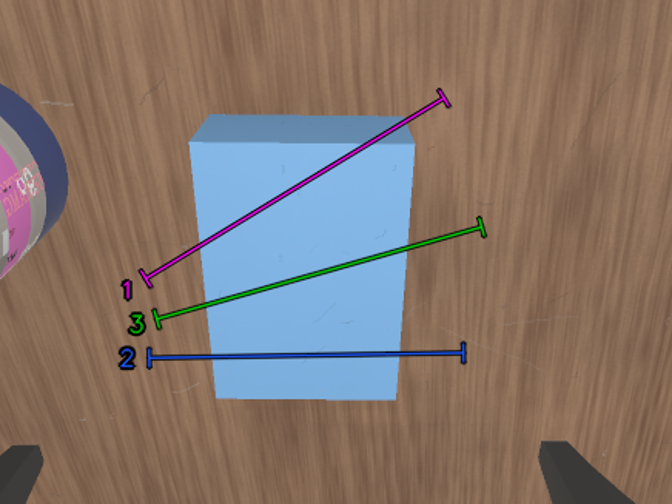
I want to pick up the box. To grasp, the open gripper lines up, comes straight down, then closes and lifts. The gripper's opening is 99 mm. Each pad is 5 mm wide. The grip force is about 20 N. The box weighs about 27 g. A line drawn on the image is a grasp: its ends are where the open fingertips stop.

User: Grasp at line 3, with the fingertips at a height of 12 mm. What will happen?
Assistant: It's held firmly, and lifts cleanly.
